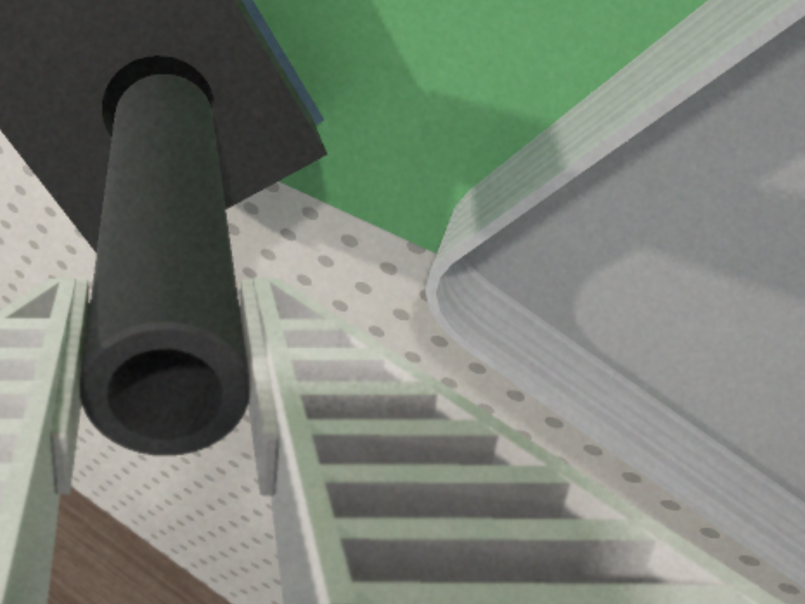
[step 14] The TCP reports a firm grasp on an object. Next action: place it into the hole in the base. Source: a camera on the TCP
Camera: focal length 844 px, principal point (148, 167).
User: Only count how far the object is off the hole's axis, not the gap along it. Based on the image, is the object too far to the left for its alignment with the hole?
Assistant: No
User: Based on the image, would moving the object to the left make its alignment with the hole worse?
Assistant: No
